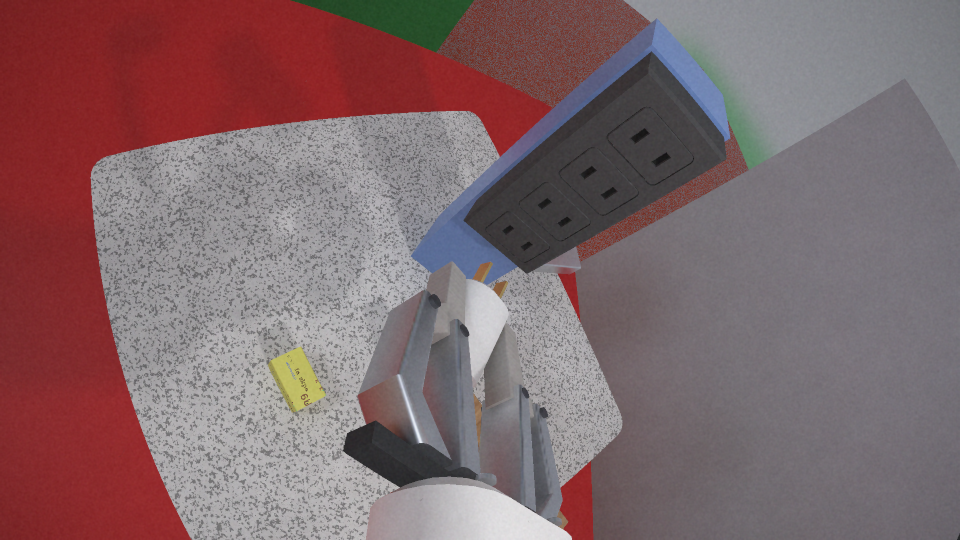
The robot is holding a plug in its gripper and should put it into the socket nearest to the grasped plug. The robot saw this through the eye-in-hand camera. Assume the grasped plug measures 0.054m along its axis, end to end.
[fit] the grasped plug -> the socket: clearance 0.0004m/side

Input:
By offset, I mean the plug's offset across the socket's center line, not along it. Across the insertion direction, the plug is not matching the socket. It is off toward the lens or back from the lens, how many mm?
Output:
Toward the lens, 2.0 mm.

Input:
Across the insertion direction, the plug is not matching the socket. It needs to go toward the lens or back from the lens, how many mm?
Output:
Back from the lens, 2.0 mm.

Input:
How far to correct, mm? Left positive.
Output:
-1.8 mm

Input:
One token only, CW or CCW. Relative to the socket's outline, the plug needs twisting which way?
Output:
CCW
